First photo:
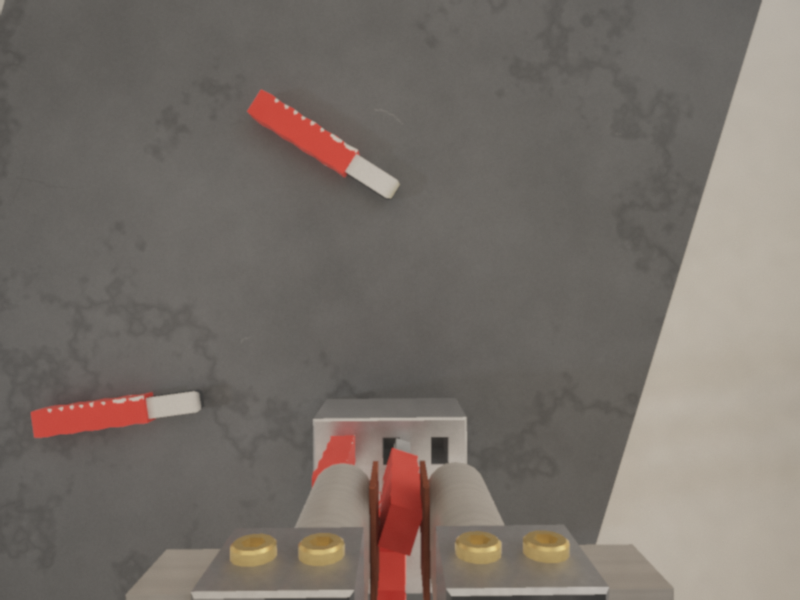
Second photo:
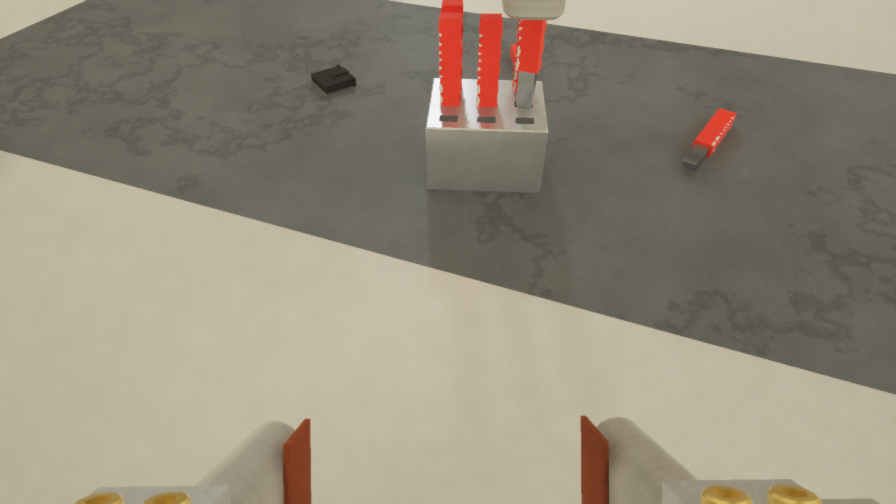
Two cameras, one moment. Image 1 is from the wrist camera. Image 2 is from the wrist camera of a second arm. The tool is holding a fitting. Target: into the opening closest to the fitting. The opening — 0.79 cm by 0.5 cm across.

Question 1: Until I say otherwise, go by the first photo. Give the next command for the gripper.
Roll the fitting 17.9 degrees counterclockwise, as seen from its tail end. Shift the fitting 2.3 mm left. Then slide it straight in.

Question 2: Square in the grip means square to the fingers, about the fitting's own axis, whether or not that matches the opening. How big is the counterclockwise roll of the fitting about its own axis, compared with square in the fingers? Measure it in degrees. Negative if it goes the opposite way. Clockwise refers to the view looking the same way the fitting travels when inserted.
-17.9
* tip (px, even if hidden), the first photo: (399, 450)
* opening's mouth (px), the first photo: (391, 451)
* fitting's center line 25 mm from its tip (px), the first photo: (399, 478)
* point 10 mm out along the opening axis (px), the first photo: (391, 461)
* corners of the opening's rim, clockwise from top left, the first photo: (382, 437), (400, 437), (400, 464), (382, 465)
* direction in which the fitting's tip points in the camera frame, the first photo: [0.00, -0.01, 1.00]
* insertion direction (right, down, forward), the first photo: [0.00, -0.01, 1.00]
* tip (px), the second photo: (524, 106)
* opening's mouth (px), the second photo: (523, 104)
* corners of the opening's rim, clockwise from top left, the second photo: (514, 101), (532, 101), (532, 107), (514, 106)
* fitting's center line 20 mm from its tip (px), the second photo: (529, 62)
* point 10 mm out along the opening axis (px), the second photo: (525, 83)
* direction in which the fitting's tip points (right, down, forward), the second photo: [0.00, 0.72, 0.70]
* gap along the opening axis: 0.2 mm
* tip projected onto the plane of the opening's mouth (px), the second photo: (524, 106)
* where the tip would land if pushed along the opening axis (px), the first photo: (399, 450)

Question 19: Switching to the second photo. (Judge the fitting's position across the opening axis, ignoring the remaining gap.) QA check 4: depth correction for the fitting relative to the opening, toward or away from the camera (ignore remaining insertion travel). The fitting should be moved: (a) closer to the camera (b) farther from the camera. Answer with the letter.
b
